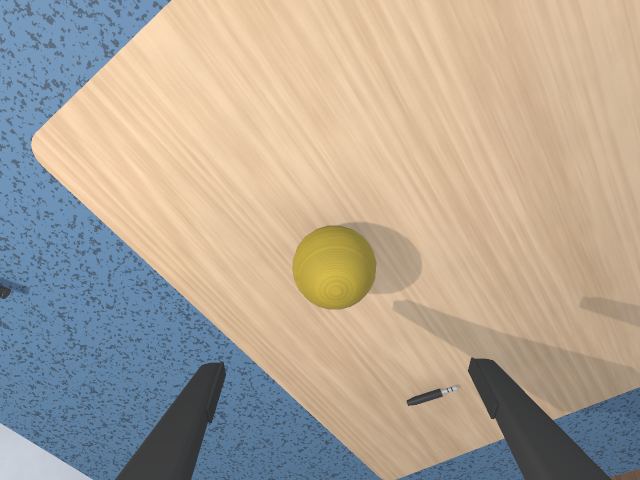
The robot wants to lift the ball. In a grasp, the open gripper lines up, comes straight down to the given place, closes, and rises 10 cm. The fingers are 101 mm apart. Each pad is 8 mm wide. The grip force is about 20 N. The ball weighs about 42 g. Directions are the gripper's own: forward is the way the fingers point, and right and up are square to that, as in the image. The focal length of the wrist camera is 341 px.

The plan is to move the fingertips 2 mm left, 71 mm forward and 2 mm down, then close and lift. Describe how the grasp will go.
It's held firmly, and lifts cleanly.
